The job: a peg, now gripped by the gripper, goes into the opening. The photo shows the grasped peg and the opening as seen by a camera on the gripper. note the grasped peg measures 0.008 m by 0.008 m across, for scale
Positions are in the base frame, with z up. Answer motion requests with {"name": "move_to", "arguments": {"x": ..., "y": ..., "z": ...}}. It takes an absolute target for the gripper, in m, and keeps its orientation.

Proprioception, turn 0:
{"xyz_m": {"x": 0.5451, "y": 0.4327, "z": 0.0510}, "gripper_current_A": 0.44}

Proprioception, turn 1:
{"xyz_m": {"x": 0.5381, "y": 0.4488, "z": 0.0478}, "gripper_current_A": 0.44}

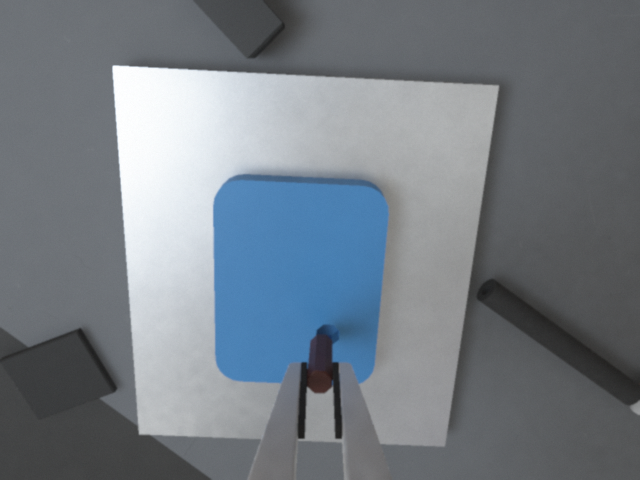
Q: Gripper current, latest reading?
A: 0.44 A
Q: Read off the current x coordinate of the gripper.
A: 0.5381
